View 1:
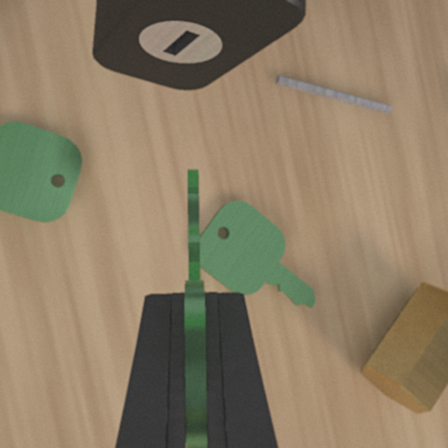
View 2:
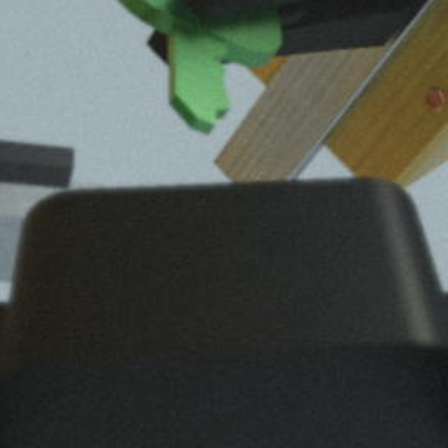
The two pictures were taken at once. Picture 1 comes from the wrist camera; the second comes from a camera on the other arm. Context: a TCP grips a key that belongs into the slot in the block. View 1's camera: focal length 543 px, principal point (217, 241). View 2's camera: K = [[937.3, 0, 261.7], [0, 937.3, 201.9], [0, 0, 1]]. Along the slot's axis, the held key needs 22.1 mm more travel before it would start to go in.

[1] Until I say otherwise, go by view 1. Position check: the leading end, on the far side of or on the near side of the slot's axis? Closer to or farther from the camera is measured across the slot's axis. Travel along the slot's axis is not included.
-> Far side

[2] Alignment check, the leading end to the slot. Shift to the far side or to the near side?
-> Near side

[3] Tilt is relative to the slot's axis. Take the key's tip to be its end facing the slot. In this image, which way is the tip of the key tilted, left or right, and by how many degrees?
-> Left, 4 degrees

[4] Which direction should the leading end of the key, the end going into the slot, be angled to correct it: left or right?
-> right

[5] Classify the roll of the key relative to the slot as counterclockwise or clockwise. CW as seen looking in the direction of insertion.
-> Counterclockwise

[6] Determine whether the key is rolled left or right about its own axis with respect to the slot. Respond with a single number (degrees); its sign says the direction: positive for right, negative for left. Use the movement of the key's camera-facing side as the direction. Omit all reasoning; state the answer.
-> -30

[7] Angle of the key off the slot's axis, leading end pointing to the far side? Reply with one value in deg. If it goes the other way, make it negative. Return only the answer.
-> -2

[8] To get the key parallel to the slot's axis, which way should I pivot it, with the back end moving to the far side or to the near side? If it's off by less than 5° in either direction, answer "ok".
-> ok
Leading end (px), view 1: (193, 171)
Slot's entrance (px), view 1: (180, 43)
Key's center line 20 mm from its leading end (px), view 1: (194, 289)
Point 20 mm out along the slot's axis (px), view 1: (174, 155)
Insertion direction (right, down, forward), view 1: [0.04, -0.99, 0.14]
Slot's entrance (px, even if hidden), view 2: (209, 277)
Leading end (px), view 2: (203, 126)
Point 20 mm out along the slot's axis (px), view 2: (203, 161)
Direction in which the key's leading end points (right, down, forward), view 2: [0.07, 0.69, -0.72]
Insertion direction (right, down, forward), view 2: [0.08, 0.64, -0.76]
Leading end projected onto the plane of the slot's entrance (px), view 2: (210, 252)
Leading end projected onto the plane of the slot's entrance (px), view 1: (199, 49)
